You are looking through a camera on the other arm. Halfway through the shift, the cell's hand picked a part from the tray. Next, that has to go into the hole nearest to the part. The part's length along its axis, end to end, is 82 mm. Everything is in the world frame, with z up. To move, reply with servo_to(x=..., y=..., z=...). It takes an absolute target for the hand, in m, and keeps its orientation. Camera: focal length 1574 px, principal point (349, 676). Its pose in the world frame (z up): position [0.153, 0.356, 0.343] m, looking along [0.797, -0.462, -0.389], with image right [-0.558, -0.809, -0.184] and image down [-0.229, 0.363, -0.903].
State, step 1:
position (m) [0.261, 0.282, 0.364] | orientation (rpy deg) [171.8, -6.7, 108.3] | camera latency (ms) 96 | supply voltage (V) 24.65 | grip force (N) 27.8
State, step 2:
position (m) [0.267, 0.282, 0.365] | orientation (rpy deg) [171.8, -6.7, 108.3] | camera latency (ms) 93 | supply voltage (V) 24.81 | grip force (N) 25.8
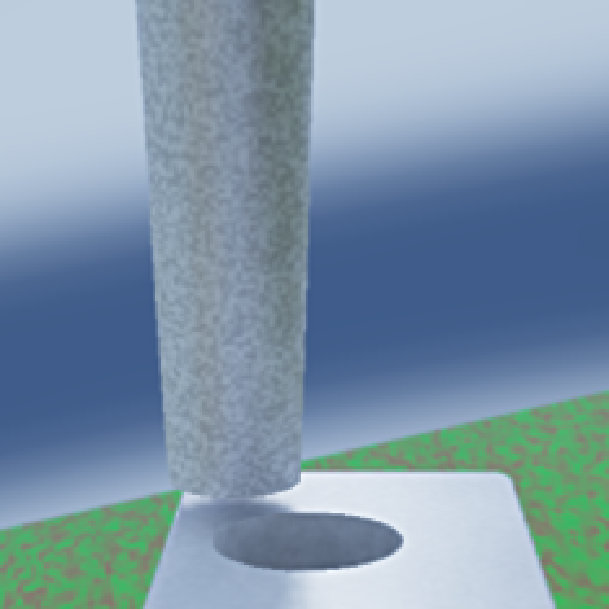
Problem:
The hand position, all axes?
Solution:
[0.267, 0.282, 0.365]

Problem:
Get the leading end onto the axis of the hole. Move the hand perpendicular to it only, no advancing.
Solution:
servo_to(x=0.254, y=0.283, z=0.364)
